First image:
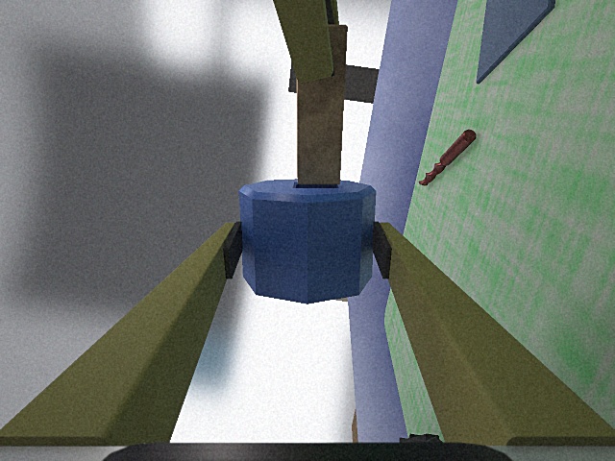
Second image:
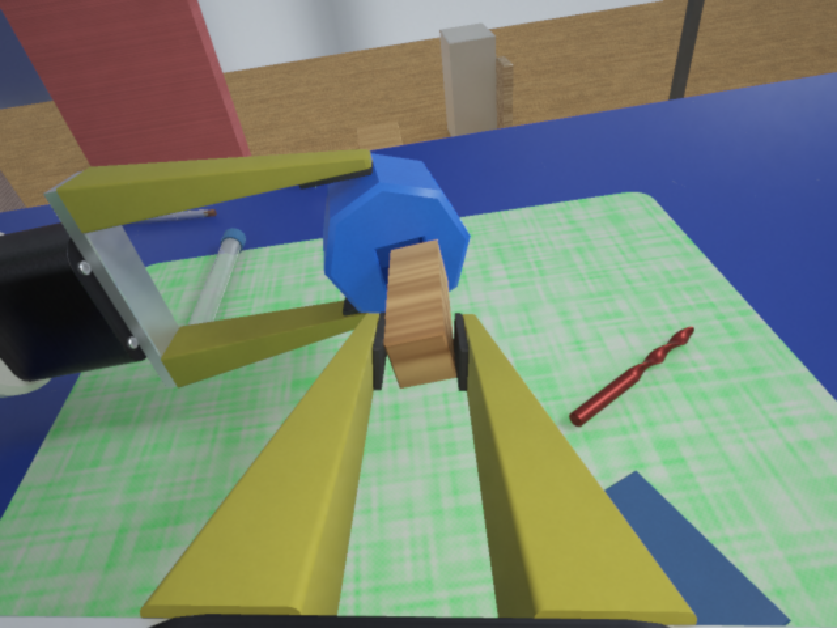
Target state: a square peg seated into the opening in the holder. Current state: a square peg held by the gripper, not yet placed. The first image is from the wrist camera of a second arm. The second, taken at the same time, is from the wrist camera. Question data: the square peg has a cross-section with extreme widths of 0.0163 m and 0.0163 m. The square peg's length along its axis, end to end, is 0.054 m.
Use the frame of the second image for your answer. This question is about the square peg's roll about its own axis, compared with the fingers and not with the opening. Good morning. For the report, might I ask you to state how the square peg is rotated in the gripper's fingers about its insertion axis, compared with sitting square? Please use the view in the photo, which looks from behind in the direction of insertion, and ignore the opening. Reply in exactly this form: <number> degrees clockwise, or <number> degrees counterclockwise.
15 degrees counterclockwise

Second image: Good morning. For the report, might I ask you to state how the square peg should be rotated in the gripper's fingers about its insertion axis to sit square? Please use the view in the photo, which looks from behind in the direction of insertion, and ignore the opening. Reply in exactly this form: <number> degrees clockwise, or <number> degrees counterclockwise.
15 degrees clockwise

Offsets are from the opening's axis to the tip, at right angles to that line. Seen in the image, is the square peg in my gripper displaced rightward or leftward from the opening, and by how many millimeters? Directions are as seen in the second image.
Rightward, 5.1 mm

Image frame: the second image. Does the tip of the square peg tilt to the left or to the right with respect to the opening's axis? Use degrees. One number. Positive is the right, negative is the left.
10

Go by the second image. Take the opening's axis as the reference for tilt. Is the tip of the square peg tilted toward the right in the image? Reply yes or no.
yes
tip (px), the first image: (317, 179)
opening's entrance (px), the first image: (317, 184)
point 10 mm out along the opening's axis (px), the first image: (317, 158)
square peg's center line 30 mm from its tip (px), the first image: (319, 100)
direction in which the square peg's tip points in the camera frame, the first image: [-0.01, 0.91, 0.42]
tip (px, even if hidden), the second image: (419, 264)
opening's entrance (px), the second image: (404, 265)
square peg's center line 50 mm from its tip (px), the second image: (421, 353)
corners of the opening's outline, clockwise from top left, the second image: (375, 250), (423, 238), (431, 280), (387, 291)
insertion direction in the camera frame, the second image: [-0.17, -0.54, 0.83]
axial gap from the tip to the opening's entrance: 1.5 mm
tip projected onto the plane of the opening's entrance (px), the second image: (418, 262)
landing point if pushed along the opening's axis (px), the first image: (317, 183)
